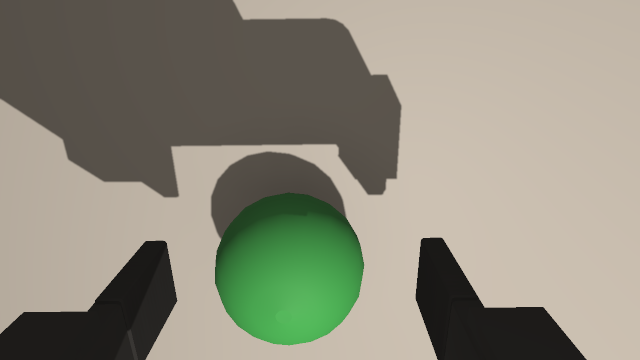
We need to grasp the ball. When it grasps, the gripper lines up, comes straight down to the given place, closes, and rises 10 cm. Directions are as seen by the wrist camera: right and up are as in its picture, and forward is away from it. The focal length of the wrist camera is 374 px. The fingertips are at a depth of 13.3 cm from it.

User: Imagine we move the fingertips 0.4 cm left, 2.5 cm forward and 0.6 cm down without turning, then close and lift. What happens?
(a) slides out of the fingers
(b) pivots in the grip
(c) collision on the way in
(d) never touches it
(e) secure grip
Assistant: e
